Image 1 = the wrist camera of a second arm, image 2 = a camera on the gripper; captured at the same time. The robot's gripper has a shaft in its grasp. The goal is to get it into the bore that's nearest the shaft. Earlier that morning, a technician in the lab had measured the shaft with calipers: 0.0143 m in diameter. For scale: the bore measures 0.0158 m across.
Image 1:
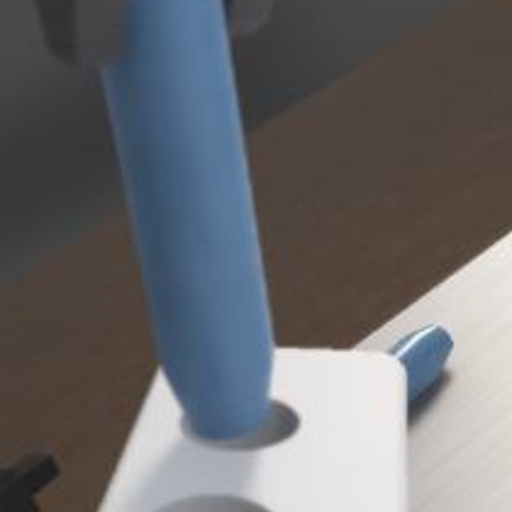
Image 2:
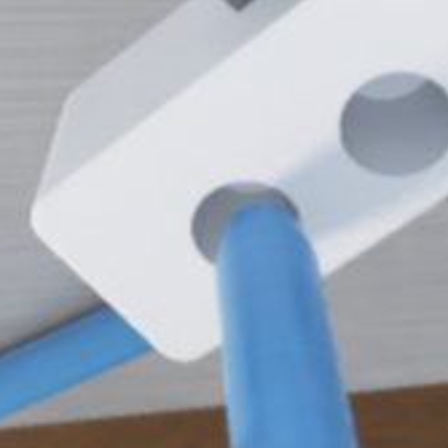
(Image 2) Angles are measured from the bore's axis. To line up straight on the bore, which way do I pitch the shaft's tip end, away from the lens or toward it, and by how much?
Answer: Away from the lens, 5°

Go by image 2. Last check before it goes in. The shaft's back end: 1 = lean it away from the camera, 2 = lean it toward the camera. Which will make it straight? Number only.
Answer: 2

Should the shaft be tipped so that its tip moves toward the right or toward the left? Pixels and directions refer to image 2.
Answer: Its tip should move toward the right.

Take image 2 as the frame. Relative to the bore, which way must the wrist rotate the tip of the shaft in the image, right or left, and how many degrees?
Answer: Right, 6 degrees

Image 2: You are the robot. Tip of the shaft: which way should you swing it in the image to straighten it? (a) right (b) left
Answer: a

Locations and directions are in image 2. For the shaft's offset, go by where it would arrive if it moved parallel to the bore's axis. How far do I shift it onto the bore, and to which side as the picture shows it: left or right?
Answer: 2 mm to the left
